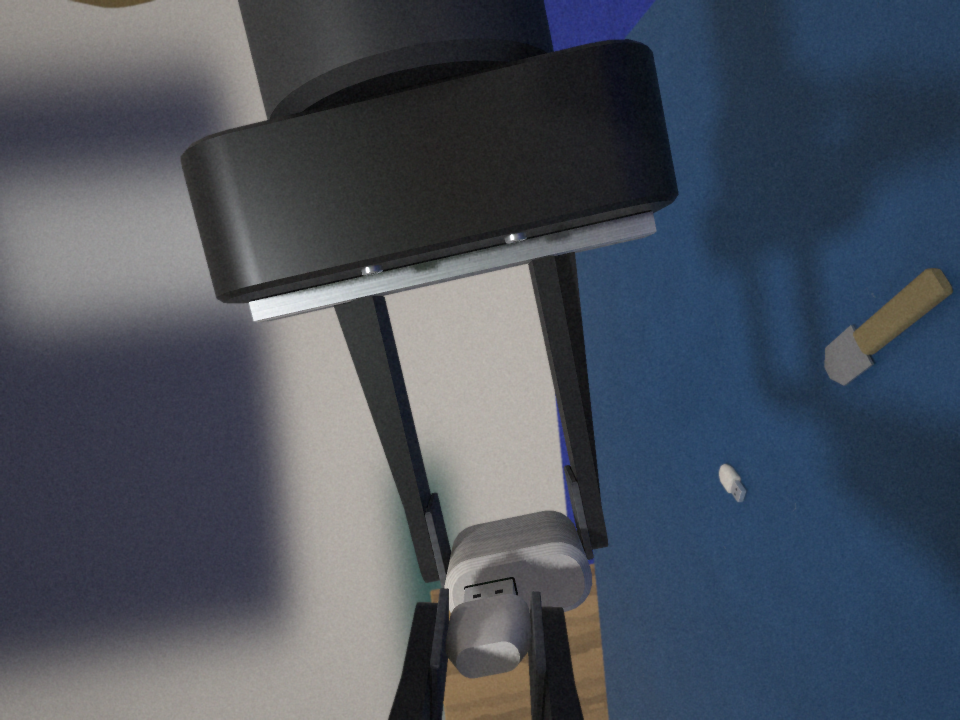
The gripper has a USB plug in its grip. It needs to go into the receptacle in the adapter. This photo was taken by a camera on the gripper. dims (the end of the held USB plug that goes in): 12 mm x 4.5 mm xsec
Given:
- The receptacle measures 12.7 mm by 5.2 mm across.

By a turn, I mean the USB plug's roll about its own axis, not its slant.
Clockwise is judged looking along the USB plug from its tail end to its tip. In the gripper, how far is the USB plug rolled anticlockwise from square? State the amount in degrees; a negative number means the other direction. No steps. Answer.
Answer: 14
